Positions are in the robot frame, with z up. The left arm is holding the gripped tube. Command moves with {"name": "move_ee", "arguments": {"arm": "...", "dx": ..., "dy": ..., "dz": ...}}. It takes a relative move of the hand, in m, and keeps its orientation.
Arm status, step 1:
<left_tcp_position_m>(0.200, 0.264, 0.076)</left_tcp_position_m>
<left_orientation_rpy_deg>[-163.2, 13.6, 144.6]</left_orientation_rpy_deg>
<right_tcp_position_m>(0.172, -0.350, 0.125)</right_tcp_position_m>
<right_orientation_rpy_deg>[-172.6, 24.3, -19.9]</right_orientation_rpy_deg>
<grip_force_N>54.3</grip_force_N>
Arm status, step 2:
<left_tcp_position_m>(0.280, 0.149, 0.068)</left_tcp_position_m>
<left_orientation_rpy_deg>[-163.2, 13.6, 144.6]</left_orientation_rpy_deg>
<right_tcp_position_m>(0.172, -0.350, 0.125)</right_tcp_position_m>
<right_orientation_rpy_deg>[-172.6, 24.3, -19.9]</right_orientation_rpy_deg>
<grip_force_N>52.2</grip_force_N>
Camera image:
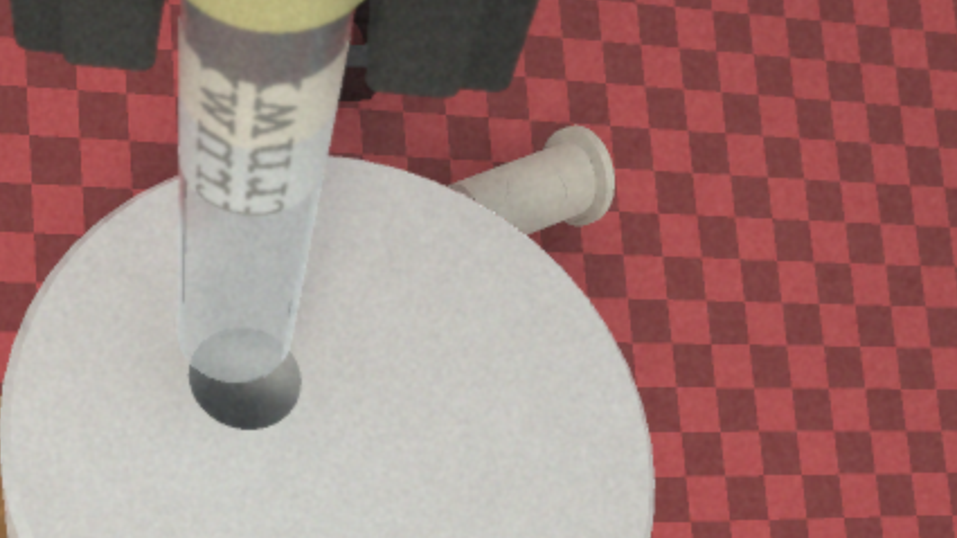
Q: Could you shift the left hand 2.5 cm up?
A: {"name": "move_ee", "arguments": {"arm": "left", "dx": 0.000, "dy": 0.000, "dz": 0.025}}
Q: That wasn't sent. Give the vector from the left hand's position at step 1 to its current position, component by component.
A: (0.080, -0.115, -0.008)
